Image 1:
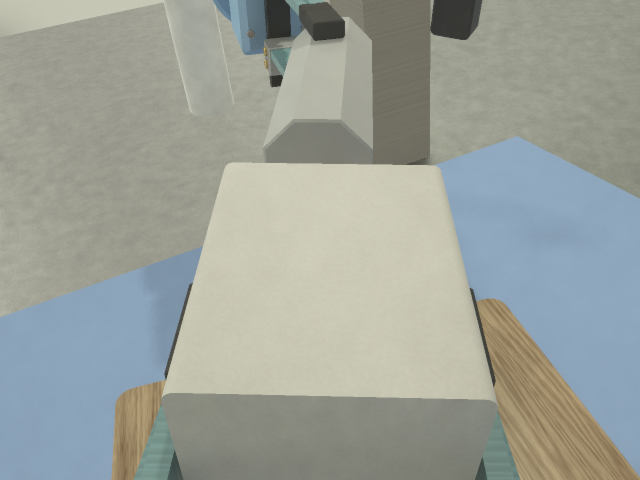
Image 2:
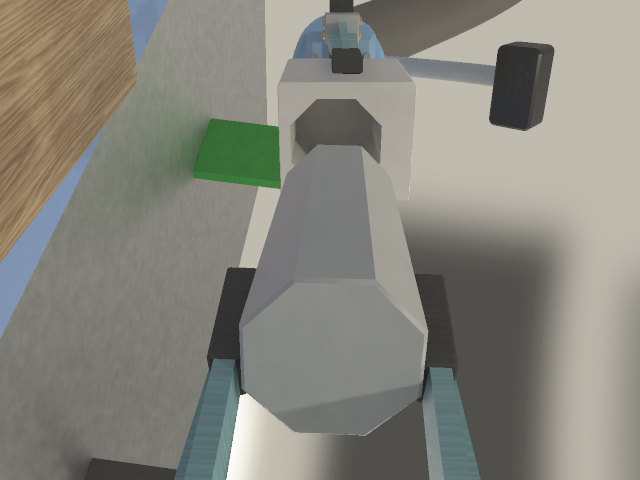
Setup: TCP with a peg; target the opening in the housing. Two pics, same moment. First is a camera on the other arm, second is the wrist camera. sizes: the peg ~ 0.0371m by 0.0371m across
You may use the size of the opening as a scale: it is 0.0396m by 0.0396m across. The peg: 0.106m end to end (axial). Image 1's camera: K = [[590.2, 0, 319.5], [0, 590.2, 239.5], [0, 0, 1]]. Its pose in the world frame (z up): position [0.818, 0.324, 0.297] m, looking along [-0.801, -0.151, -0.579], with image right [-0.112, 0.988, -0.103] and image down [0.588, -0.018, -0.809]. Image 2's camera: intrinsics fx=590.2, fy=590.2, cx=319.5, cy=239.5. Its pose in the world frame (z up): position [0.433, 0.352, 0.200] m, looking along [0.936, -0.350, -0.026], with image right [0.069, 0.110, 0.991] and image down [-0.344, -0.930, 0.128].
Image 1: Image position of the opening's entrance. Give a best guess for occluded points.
(330, 266)
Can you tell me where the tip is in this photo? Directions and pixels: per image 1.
(318, 169)
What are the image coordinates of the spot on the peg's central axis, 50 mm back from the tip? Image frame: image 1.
(326, 106)
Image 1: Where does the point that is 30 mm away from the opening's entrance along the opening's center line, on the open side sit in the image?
(331, 203)
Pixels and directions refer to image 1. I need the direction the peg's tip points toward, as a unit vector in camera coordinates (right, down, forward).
[-0.07, 0.61, -0.79]
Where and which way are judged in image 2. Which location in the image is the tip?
(337, 194)
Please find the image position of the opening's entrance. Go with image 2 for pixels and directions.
(335, 144)
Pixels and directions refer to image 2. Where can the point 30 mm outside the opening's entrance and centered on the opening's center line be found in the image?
(336, 165)
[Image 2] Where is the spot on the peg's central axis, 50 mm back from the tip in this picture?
(335, 249)
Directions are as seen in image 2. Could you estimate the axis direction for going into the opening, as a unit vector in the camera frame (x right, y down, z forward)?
[0.01, -0.43, 0.91]
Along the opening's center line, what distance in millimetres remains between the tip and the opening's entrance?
49.2 mm
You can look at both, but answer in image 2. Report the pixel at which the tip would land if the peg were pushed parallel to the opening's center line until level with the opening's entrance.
(335, 154)
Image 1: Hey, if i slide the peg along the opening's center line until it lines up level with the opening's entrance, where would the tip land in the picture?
(313, 265)
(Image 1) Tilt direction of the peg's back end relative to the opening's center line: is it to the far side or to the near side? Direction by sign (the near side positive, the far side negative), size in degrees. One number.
-2
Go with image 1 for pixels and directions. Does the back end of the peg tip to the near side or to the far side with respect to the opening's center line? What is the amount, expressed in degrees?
far side, 2 deg
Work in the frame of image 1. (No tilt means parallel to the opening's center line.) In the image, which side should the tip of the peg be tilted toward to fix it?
Right
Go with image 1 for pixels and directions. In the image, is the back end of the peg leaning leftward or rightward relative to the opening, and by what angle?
Rightward, 2°
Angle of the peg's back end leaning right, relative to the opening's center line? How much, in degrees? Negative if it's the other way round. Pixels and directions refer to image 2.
-2
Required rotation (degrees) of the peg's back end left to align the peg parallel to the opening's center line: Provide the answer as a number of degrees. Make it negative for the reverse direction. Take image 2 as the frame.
-2
